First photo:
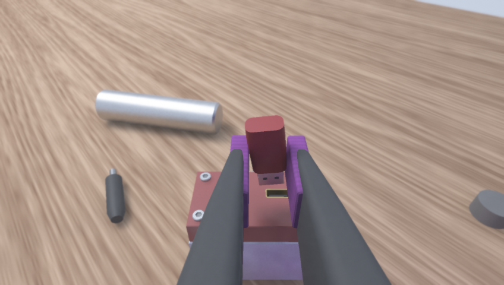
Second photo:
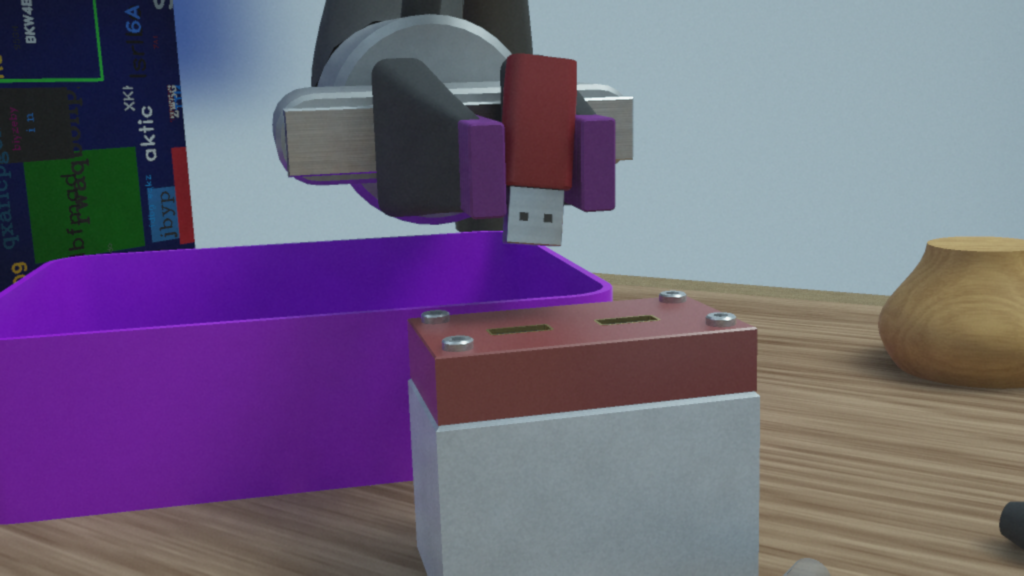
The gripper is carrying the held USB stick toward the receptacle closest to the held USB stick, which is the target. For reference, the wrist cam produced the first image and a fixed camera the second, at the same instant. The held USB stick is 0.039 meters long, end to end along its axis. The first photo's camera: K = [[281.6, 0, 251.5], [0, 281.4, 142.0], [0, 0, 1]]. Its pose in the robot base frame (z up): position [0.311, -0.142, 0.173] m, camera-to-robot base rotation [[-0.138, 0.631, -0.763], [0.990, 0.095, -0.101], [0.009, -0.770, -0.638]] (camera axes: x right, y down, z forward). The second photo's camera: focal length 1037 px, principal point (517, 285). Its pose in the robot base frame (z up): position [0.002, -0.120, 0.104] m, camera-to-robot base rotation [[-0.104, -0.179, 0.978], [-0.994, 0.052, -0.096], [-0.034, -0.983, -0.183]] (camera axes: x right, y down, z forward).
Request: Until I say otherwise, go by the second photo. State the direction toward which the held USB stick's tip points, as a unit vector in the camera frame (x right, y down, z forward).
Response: [-0.06, 1.00, 0.00]
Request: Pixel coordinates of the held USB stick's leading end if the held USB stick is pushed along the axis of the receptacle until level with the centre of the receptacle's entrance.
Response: (534, 321)
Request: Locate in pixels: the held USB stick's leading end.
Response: (531, 244)
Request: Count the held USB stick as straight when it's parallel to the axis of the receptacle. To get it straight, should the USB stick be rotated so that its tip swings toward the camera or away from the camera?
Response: Away from the camera
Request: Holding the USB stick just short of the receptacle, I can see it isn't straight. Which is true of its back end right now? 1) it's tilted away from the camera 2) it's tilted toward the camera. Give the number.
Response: 1
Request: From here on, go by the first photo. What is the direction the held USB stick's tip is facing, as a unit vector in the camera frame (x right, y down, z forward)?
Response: [0.12, 0.65, 0.75]
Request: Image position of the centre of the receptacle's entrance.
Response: (278, 193)
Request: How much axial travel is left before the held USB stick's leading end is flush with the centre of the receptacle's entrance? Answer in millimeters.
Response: 17 mm
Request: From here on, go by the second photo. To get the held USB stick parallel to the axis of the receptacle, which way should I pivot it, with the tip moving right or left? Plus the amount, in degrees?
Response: Right, 5°
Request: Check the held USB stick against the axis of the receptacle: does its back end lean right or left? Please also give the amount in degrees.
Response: Right, 5°
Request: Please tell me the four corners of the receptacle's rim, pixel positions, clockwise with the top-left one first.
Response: (487, 329), (545, 324), (551, 329), (493, 334)
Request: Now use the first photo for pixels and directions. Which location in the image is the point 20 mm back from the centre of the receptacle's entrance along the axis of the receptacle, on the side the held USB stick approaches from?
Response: (280, 166)
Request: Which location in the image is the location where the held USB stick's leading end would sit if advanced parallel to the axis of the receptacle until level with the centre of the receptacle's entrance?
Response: (269, 202)
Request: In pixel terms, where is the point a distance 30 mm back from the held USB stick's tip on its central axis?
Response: (266, 139)
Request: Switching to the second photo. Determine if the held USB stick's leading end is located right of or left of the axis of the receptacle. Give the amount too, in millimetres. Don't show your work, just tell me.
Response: Right, 3 mm
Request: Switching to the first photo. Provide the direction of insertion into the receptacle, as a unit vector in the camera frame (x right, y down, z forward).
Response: [-0.01, 0.77, 0.64]
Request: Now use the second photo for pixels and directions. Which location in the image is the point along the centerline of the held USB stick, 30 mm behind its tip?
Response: (539, 103)
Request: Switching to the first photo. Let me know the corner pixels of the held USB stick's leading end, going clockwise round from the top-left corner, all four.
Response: (258, 178), (283, 176), (284, 183), (259, 185)
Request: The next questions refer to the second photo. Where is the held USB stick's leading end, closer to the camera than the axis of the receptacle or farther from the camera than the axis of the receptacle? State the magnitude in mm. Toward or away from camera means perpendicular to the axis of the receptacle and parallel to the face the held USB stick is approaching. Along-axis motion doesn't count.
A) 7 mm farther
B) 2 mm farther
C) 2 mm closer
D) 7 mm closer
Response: A
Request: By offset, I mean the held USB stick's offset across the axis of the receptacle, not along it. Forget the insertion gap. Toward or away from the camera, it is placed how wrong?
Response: Too far away from the camera
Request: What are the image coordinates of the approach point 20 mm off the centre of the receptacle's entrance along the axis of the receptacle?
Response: (516, 234)
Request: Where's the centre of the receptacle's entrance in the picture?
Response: (519, 329)
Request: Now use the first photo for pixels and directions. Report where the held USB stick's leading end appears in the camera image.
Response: (271, 180)
